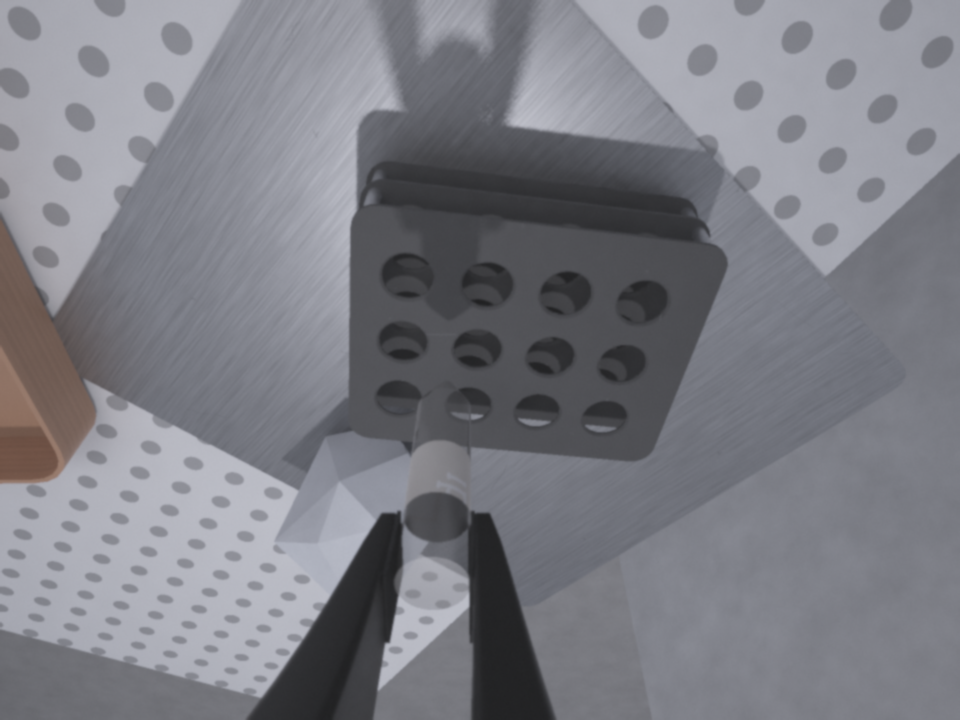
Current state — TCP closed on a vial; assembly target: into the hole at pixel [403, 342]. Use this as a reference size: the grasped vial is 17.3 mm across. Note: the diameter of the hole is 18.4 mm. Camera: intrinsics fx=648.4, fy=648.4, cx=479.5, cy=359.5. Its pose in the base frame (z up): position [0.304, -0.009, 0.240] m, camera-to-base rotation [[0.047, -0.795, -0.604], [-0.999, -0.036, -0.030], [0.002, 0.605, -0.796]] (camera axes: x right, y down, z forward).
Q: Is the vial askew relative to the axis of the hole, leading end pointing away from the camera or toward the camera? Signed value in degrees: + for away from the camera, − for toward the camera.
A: 8
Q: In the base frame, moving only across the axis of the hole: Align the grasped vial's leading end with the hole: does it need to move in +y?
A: yes
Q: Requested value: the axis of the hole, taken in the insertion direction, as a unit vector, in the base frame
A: [0.00, 0.00, -1.00]
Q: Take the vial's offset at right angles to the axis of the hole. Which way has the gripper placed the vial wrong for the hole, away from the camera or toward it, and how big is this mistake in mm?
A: Toward the camera, 3.9 mm.
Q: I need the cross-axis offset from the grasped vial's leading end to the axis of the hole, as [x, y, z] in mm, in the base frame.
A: [-2.3, 17.3, 0.0]
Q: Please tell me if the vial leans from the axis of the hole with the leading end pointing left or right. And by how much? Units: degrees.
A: right, 1°
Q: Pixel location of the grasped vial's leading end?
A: (446, 385)
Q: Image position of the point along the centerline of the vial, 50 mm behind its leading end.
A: (439, 480)
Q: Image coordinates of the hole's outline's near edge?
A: (404, 322)
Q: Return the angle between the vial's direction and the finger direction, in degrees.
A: 12°
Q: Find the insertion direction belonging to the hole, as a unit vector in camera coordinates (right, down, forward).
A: [0.00, -0.61, 0.80]
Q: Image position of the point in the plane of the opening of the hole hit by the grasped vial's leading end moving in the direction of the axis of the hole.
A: (448, 339)
